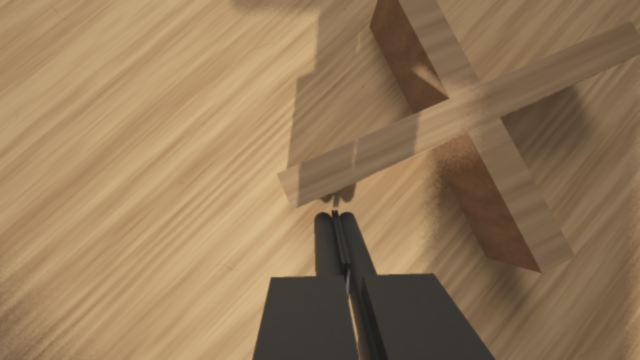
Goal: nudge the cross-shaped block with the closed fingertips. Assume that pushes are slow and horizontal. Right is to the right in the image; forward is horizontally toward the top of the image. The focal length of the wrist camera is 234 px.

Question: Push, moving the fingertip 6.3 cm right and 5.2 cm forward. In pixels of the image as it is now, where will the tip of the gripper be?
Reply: (465, 115)

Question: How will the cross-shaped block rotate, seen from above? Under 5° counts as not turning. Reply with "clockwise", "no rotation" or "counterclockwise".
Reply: no rotation
